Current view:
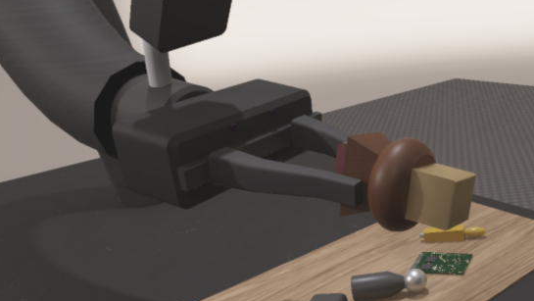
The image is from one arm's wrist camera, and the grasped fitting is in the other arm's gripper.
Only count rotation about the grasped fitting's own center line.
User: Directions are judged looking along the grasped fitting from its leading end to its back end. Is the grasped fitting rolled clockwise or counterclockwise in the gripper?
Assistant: clockwise
